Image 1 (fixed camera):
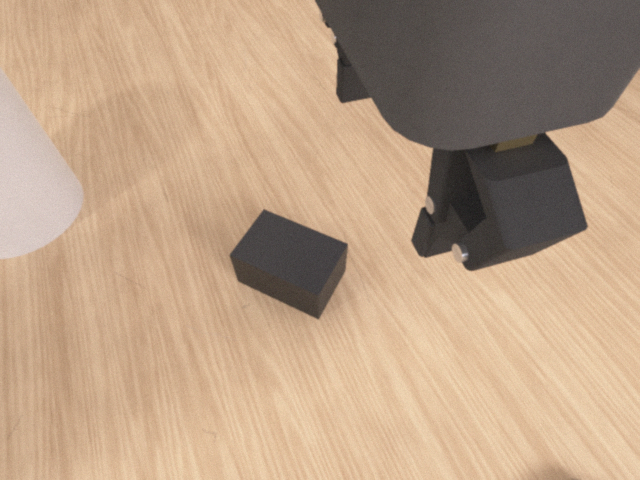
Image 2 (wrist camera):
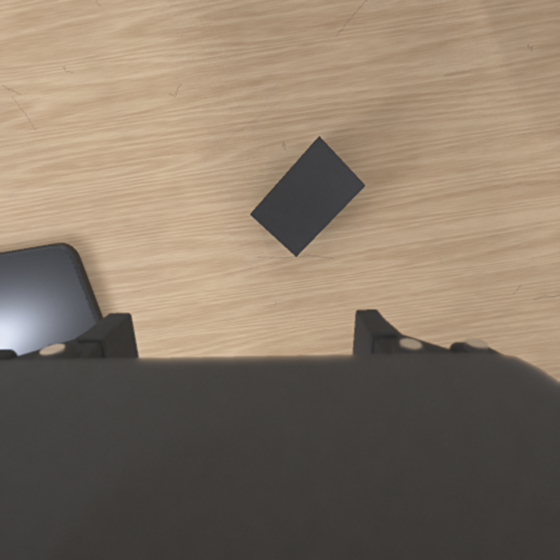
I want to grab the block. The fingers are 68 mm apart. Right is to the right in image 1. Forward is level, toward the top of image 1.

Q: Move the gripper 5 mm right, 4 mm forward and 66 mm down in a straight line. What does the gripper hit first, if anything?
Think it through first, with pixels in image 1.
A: Path of the gripper's tip: (394, 158) to (383, 250)
Height above the table: 111 mm to 45 mm
Nothing is in the way.
Answer: Nothing
